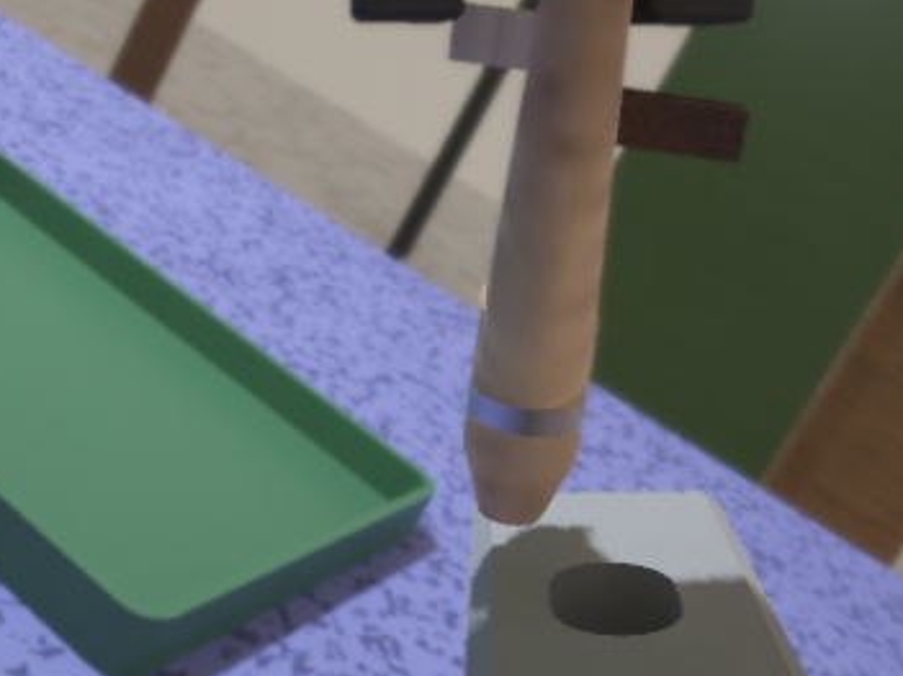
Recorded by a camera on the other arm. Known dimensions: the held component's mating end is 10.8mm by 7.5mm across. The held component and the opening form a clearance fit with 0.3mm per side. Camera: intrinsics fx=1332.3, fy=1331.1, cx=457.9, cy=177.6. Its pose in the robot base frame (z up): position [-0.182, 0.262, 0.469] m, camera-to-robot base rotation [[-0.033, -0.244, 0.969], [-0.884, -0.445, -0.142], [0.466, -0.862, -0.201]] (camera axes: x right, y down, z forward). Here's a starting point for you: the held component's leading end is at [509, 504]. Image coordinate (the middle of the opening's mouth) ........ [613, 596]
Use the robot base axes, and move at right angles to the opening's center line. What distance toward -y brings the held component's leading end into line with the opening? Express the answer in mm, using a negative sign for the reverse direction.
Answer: 4.6

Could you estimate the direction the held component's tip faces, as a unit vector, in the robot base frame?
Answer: [-0.02, -0.35, -0.94]

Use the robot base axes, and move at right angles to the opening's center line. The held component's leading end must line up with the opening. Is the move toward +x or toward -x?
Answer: -x

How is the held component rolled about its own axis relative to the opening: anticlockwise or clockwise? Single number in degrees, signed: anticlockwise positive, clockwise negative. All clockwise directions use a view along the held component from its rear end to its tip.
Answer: -2

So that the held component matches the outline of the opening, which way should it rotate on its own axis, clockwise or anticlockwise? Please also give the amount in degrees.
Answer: 2 deg anticlockwise

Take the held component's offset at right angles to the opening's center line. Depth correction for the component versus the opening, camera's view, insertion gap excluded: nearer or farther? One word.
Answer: nearer

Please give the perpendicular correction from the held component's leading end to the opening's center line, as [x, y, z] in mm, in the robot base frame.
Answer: [-6.7, -4.6, 3.8]

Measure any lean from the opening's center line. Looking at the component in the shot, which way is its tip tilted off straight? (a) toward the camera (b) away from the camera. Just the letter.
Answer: b

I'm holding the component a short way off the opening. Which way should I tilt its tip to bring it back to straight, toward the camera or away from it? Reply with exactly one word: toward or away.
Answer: toward

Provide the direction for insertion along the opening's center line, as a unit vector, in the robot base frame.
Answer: [-0.16, -0.47, -0.87]

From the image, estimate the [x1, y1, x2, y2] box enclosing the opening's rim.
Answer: [548, 562, 683, 635]

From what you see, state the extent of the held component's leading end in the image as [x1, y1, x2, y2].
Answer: [477, 484, 541, 526]

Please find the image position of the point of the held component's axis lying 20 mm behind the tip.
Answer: [553, 214]

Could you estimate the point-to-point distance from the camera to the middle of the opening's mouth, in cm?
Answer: 8.6 cm

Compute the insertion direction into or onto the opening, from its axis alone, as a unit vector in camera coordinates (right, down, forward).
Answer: [0.02, 1.00, 0.09]

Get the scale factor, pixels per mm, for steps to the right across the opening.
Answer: 16.4

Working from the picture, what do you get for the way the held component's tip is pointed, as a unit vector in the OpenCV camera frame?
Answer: [-0.13, 0.97, 0.21]

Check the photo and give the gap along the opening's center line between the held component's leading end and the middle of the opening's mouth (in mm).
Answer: 3.7

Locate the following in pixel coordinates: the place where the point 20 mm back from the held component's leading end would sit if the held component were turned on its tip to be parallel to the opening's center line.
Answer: [504, 204]

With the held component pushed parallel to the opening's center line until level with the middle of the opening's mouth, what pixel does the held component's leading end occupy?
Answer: [510, 558]
